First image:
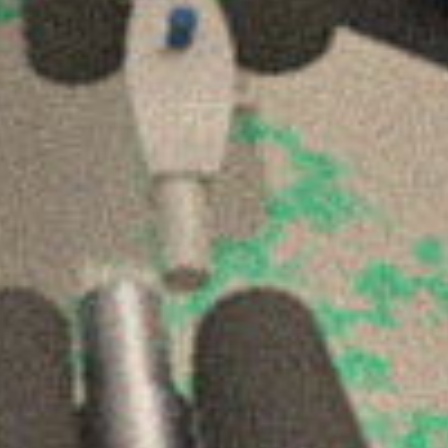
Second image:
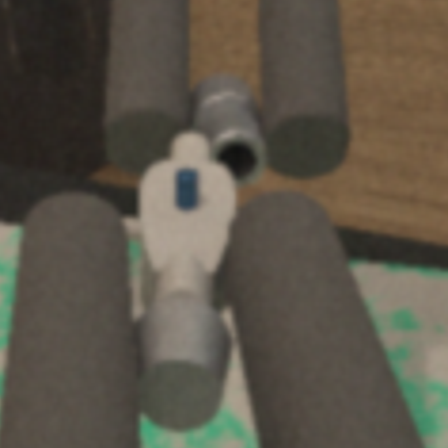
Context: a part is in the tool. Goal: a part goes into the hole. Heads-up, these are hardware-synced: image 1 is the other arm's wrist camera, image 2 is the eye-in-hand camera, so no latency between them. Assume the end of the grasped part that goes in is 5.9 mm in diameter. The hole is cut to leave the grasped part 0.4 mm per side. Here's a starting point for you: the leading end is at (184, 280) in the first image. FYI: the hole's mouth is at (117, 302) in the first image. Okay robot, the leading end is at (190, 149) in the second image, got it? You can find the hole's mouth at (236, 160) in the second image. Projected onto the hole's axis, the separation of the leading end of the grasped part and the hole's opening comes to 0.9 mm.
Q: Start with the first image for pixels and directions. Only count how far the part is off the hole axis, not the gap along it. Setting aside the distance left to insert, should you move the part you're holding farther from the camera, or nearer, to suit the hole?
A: Farther

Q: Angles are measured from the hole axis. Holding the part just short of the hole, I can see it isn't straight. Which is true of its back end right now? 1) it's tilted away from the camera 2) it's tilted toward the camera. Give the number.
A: 1

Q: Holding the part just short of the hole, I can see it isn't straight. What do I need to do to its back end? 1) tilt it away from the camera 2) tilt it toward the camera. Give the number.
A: 2

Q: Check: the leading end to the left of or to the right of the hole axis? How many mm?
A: right, 7.8 mm

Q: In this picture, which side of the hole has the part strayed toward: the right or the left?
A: It has strayed toward the right.
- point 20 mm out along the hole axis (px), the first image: (99, 158)
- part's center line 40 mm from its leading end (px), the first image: (172, 22)
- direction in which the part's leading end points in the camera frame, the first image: [-0.03, 0.77, -0.63]
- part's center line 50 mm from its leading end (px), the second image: (181, 331)
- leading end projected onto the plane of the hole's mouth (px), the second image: (190, 147)
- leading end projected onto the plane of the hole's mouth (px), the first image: (186, 287)

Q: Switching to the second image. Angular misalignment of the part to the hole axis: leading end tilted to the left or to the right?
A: right

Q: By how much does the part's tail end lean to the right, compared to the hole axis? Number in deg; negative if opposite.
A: -6
